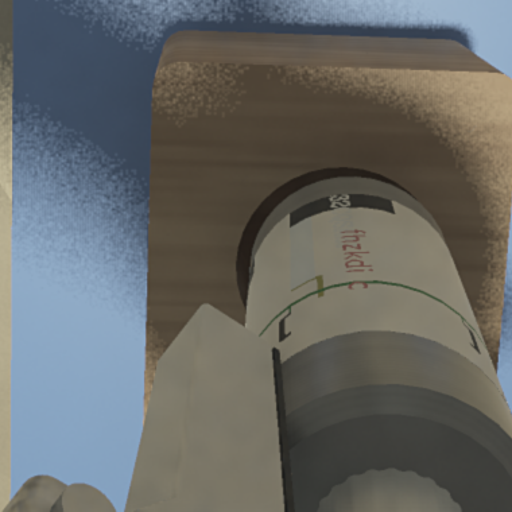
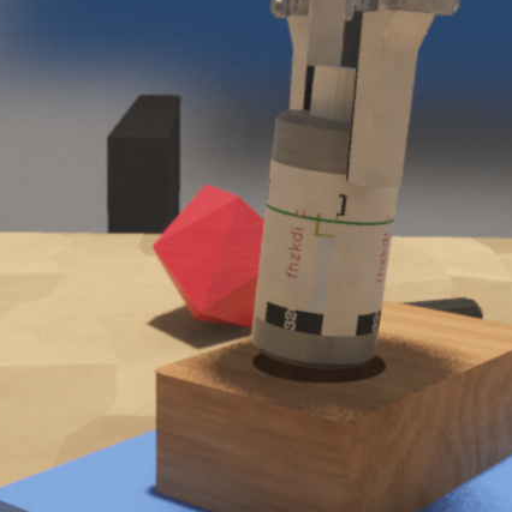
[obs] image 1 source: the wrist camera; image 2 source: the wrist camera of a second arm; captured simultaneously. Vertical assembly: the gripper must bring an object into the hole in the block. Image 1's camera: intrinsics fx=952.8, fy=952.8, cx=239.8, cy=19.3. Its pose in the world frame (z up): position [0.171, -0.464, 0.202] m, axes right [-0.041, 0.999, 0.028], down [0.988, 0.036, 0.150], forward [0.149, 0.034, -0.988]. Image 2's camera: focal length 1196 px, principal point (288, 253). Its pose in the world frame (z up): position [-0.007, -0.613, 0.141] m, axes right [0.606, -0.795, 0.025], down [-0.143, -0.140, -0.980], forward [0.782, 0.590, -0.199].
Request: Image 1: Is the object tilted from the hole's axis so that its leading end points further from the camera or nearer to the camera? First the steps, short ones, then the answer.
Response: Leading end at (348, 264)
50 mm back along its center line: (378, 467)
If it were straight, that would be at (411, 446)
The difference has a component of 11.6 px further from the camera
At about 8.16 px/mm, that's 11.6 / 8.16 = 1.4 mm
Its back end leans asin(1.4 / 50) = 2° that way, so its leading end points nearer to the camera
Answer: nearer
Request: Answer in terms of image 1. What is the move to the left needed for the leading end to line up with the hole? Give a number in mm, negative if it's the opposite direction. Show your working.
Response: Leading end at (348, 264), hole at (338, 266)
Gap along the axis ≈ 2.9 mm
Pushed straight in, it lands at (346, 257)
Its miss has a component of 9.9 px to the right
Scale that way ≈ 6.0 px/mm
Offset = 9.9 / 6.0 = 1.6 mm
Answer: 1.6
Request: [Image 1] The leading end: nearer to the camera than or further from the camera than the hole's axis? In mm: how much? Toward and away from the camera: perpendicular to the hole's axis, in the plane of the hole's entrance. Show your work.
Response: Image 1: leading end at (348, 264), hole at (338, 266)
Image 2: leading end at (312, 352), hole at (319, 362)
Let g be the gap along the axis, d the offset away from image 1's camera, and s the offset to the right in image 1
s ≈ 1.6 mm
In image 1 it looks 0.2 mm out along the axis: 0.41 g + 0.91 d - 0.01 s = 0.2
In image 2 it looks 2.6 mm out along the axis: 0.96 g + 0.28 d + 0.07 s = 2.6
Solving: g = 2.9 mm, d = -1.1 mm
Answer: 1.1 mm nearer
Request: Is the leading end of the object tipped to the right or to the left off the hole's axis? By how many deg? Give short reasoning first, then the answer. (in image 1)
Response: Leading end at (348, 264)
50 mm back along its center line: (378, 467)
If it were straight, that would be at (411, 446)
The difference has a component of 38.9 px to the left
At about 8.92 px/mm, that's 38.9 / 8.92 = 4.4 mm
Its back end leans asin(4.4 / 50) = 5° that way, so its leading end points to the right
Answer: 5° right
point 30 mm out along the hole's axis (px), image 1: (367, 356)
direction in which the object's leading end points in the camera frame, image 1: [0.05, -0.20, 0.98]
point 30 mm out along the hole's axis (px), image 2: (322, 249)
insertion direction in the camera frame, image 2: [-0.02, 0.98, 0.20]
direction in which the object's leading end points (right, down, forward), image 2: [-0.12, 0.97, 0.19]
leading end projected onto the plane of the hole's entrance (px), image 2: (312, 363)
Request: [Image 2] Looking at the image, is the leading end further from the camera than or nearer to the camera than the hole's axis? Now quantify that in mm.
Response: 0.6 mm nearer
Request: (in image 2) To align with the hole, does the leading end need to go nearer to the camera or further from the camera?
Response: further
